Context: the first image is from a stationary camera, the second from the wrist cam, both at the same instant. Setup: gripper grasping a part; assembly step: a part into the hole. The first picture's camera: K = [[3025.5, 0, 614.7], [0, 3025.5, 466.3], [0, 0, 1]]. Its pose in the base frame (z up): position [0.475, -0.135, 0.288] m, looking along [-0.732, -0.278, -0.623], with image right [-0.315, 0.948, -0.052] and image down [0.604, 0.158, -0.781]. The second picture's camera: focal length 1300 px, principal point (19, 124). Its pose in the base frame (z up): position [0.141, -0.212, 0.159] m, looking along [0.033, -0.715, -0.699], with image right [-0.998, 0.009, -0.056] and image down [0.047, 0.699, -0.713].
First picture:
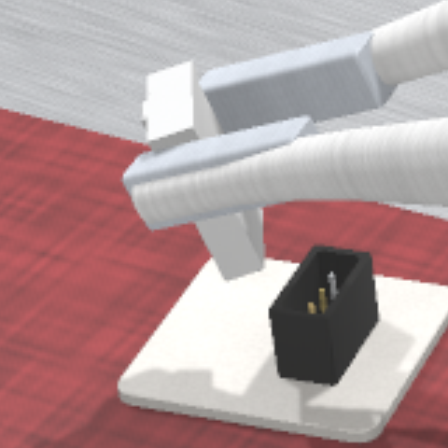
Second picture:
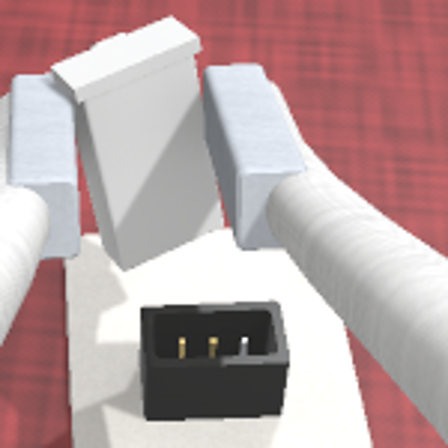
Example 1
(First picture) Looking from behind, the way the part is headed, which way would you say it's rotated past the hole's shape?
Counterclockwise.
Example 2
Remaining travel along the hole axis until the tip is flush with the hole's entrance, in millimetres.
10 mm
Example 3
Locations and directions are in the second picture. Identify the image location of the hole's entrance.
(213, 333)
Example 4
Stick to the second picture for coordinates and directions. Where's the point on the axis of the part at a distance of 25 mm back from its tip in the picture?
(130, 82)
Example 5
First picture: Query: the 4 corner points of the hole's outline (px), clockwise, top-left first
(318, 250), (361, 256), (322, 314), (278, 307)
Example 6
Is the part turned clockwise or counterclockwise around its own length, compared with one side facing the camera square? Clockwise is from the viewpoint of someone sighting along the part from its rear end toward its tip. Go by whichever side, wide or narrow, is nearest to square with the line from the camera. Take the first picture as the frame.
clockwise
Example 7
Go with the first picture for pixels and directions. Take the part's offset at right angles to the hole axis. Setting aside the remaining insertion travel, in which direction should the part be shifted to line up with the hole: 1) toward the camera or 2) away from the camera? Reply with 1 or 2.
2
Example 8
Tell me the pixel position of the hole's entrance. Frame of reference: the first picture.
(320, 281)
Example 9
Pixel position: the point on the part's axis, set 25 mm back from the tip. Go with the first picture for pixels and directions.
(181, 123)
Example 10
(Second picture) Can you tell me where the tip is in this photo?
(163, 237)
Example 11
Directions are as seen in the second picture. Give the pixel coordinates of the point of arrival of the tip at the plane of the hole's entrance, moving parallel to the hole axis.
(162, 282)
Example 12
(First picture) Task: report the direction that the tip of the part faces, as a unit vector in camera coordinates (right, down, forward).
[0.29, 0.68, 0.67]
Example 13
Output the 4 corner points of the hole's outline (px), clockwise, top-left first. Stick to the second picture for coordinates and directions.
(150, 313), (270, 308), (279, 354), (155, 359)
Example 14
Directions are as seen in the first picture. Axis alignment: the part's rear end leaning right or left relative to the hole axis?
left
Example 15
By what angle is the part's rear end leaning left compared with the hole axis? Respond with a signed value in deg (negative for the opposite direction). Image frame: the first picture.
+15
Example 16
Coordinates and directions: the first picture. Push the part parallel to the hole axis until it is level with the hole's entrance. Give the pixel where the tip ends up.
(251, 295)
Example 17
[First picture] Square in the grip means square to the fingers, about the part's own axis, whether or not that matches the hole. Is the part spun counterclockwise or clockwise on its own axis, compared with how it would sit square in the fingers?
counterclockwise
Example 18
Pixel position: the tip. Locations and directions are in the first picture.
(244, 245)
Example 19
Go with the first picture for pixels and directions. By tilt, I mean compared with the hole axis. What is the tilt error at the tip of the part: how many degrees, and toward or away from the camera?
3° away from the camera
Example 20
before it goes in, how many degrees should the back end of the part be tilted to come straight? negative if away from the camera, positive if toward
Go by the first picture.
-3°
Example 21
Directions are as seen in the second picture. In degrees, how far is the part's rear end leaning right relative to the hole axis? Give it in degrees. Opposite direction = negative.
-11
